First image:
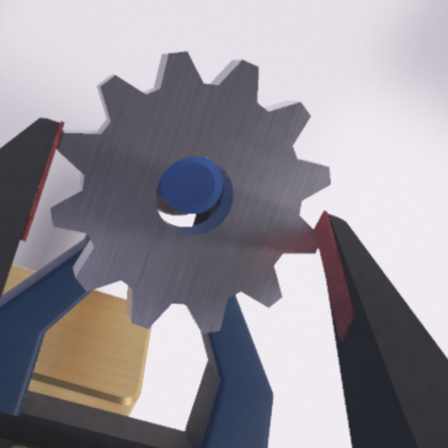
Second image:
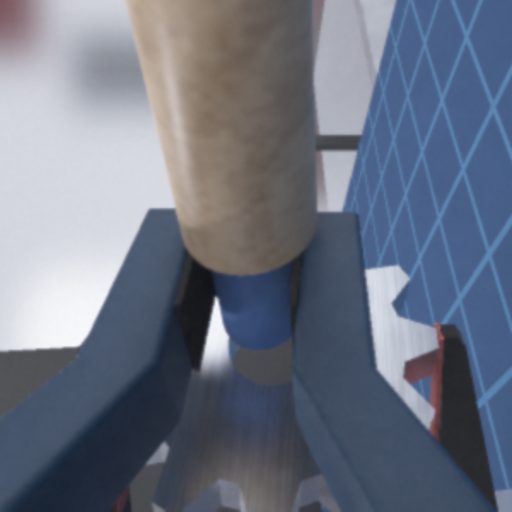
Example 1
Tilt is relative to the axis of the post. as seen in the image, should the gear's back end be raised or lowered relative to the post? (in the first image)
it should be raised.
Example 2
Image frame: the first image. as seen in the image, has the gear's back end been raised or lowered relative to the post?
it's been lowered.
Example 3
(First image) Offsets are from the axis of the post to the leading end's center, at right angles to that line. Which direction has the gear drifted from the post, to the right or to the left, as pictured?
It has drifted to the left.
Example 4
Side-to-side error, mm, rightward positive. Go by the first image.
-1.9 mm
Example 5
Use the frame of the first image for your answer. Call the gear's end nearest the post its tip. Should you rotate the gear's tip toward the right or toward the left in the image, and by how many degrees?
Toward the right, 3°
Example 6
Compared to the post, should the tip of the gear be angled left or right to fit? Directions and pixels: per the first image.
Right.
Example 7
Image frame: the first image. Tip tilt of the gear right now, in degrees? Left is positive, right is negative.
+3°
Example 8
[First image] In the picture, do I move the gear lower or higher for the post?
Move it higher in the picture.
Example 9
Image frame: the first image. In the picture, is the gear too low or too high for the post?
It's too low in the picture.
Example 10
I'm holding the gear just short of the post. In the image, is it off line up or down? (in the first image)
down
